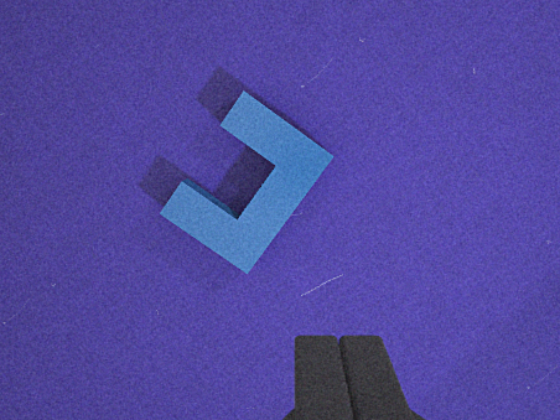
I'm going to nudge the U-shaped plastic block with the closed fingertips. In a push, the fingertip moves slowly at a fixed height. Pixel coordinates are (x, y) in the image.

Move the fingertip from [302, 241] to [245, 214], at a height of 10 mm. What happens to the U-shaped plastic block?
It slides, and turns clockwise by about 25° (seen from above).
